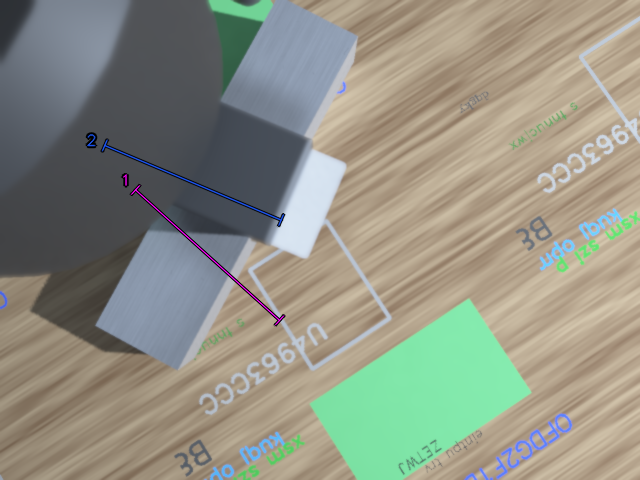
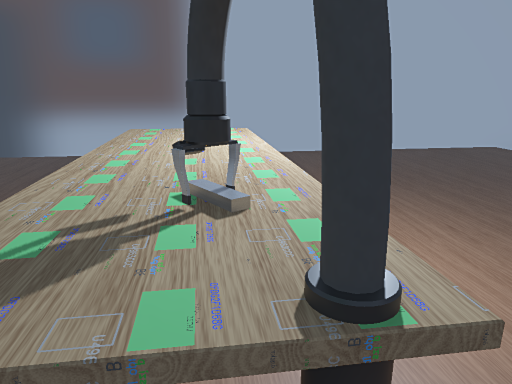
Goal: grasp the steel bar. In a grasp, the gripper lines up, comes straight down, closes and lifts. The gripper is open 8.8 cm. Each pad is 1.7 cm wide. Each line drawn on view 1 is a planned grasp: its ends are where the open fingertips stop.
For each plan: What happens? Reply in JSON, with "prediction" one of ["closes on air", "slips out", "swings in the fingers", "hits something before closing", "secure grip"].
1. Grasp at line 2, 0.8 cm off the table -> {"prediction": "secure grip"}
